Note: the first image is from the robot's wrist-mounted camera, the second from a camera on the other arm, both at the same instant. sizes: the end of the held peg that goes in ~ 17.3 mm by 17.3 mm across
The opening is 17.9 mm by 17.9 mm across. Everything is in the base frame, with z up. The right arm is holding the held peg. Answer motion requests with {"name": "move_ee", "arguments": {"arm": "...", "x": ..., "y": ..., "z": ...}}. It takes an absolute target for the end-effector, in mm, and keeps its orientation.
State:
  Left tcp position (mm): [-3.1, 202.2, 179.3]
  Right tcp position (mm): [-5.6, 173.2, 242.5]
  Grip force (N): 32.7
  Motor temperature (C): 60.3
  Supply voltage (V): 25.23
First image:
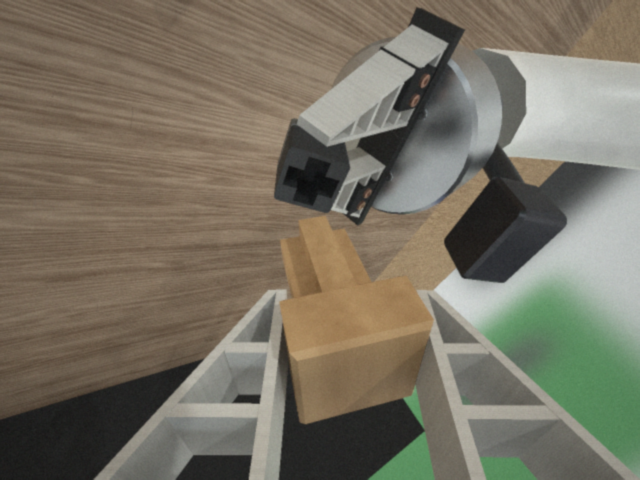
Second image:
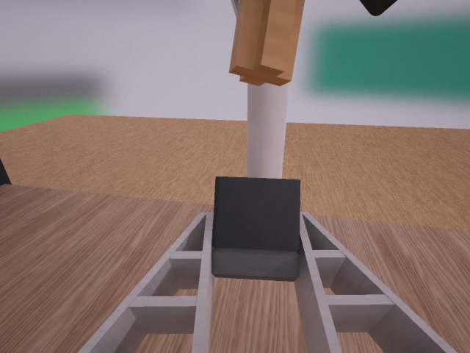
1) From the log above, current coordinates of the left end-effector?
[-3.1, 202.2, 179.3]
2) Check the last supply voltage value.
25.23 V
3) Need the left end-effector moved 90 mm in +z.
{"name": "move_ee", "arguments": {"arm": "left", "x": -3.1, "y": 202.2, "z": 269.3}}
